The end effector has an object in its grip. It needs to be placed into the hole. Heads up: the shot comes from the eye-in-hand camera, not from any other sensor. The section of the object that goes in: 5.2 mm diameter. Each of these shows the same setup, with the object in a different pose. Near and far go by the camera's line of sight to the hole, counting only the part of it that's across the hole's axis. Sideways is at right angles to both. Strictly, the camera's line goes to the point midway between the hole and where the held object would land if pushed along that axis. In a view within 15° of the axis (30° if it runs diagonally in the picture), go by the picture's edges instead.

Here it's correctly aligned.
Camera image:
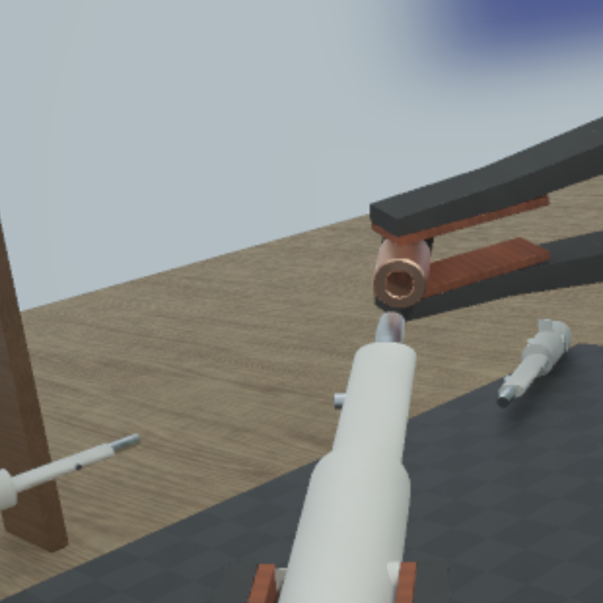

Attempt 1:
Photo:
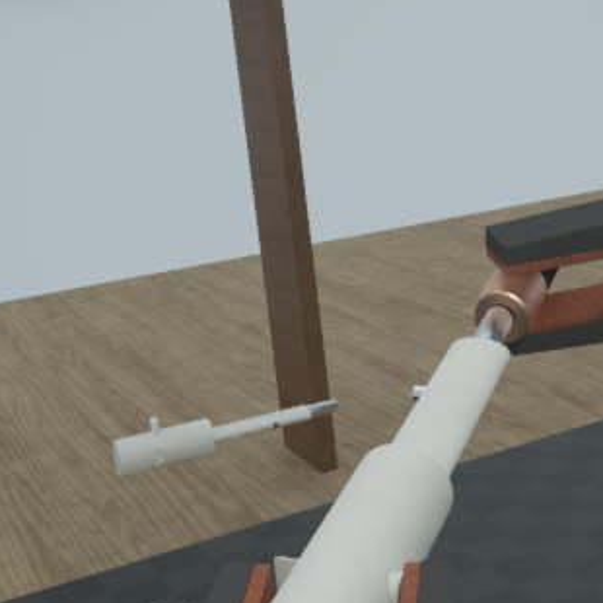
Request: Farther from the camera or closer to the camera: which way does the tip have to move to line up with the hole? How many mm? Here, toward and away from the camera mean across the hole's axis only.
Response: farther, 1.3 mm

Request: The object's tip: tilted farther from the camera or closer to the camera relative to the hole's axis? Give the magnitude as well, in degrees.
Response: 0°

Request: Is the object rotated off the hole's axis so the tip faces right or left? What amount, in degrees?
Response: 0°
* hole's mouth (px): (500, 318)
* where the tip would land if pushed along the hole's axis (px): (502, 312)
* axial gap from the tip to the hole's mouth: 2.3 mm

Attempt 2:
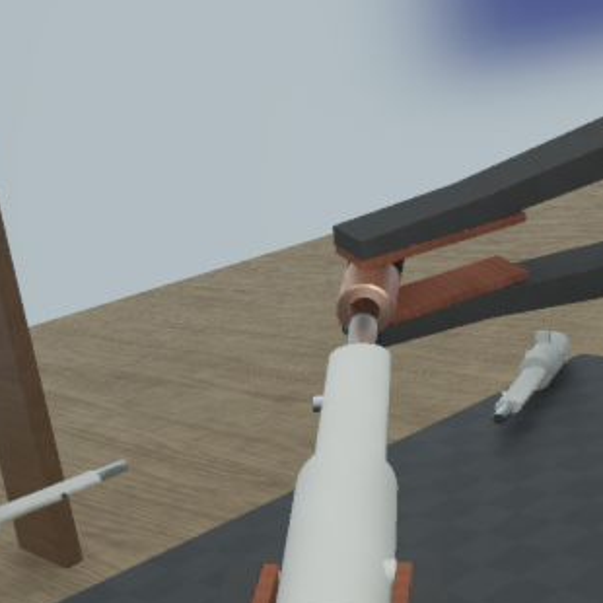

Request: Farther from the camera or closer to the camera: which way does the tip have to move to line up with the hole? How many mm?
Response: closer, 1.8 mm

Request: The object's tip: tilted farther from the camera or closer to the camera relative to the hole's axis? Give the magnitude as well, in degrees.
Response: farther, 1°

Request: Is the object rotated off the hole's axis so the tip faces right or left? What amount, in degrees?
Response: left, 3°
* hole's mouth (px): (364, 311)
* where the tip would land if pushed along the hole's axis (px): (364, 320)
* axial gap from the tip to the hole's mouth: 2.1 mm

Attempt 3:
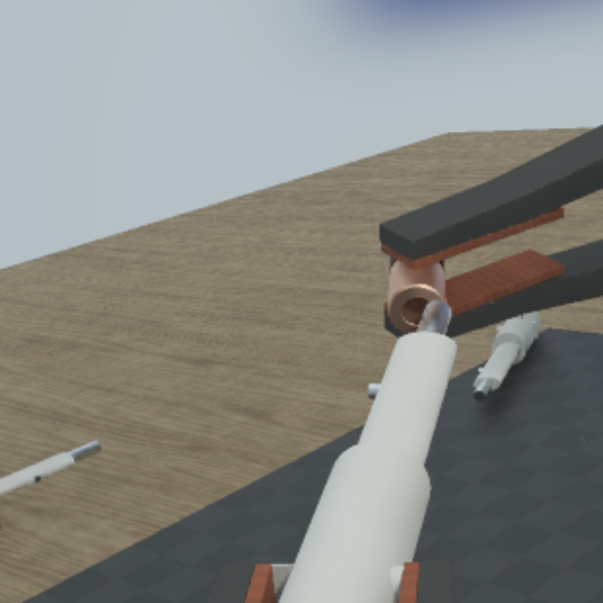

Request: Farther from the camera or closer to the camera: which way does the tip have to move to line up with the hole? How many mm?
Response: farther, 1.6 mm

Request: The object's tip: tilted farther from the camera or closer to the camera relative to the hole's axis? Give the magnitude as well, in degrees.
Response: 0°

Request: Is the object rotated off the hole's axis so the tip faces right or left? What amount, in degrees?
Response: right, 10°
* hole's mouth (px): (417, 311)
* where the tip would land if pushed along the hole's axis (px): (438, 303)
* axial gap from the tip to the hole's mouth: 3.4 mm

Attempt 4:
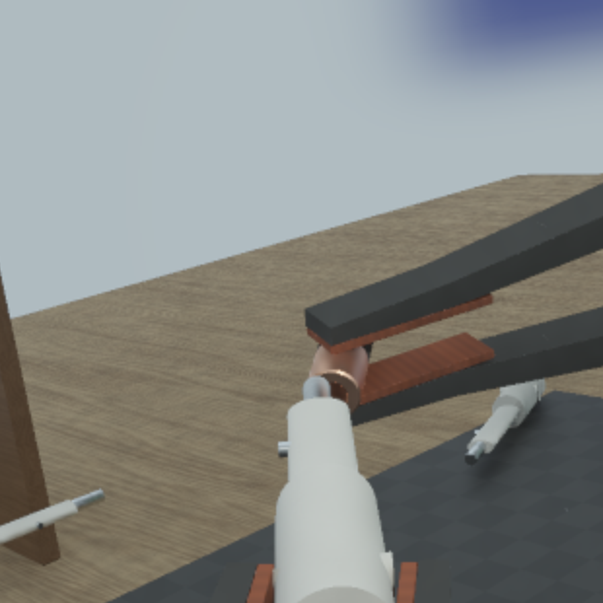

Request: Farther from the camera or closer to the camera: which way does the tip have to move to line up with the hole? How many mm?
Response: farther, 4.3 mm

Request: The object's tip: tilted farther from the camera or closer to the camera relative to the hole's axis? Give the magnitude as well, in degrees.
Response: farther, 12°

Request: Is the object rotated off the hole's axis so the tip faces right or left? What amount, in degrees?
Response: left, 7°
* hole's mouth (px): (332, 395)
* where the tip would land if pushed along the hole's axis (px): (320, 373)
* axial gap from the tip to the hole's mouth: 6.0 mm

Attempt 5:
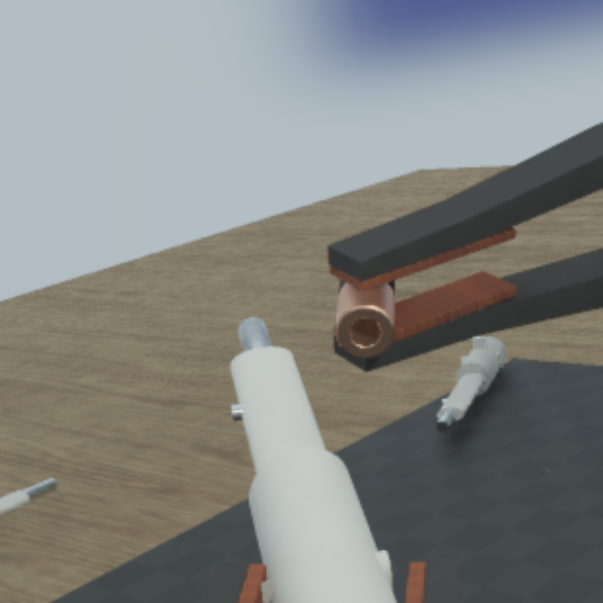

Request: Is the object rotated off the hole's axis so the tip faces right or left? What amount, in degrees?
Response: left, 13°
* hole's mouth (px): (365, 332)
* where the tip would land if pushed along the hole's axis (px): (252, 327)
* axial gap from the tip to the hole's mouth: 0.7 mm

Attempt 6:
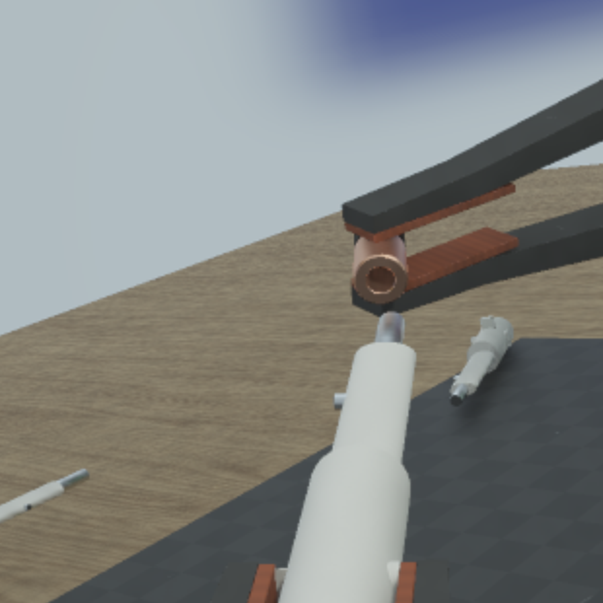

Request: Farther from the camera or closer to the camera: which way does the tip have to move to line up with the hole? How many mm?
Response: farther, 0.1 mm

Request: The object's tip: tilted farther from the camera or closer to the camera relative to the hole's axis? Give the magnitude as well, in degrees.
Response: closer, 1°

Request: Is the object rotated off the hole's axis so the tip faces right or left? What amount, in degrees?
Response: right, 6°
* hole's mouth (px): (380, 280)
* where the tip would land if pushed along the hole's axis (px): (390, 279)
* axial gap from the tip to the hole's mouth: 20.8 mm
